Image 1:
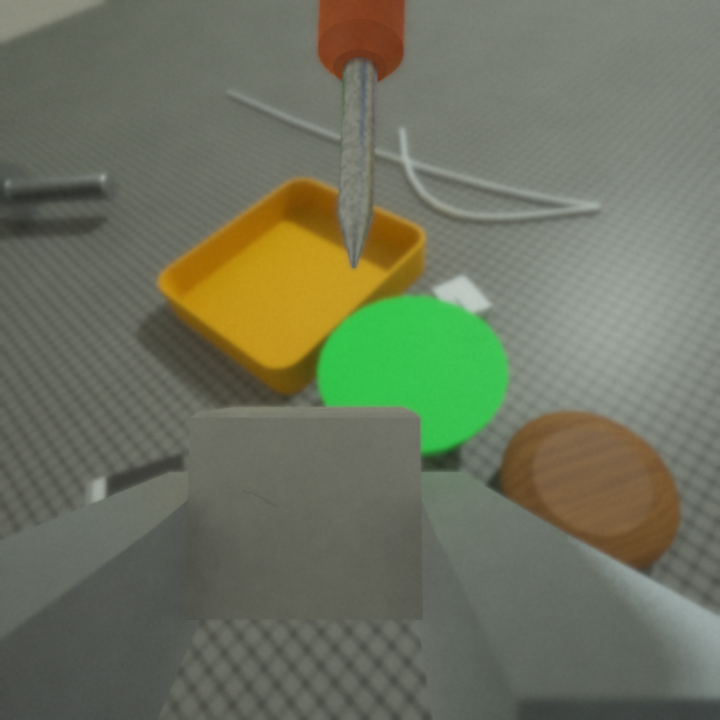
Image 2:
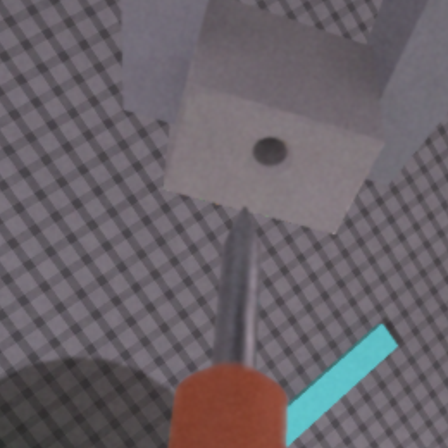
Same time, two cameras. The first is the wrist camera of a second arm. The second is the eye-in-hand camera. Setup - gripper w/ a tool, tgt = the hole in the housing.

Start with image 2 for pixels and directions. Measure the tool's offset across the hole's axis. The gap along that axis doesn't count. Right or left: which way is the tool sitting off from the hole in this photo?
left
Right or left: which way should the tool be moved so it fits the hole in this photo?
right
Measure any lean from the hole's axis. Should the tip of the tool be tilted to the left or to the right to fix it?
The tip should be tilted to the left.
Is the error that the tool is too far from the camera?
No
